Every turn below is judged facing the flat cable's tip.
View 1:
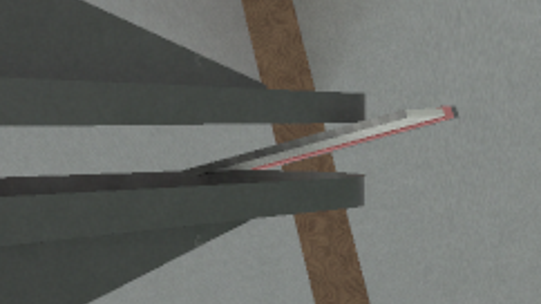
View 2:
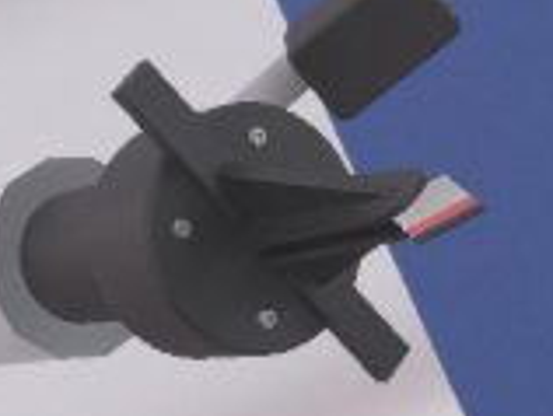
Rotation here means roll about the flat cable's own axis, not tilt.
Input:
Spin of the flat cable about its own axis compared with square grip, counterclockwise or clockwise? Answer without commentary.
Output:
Clockwise
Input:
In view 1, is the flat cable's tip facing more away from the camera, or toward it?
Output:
Away
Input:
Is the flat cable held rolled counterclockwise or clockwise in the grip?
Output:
Clockwise
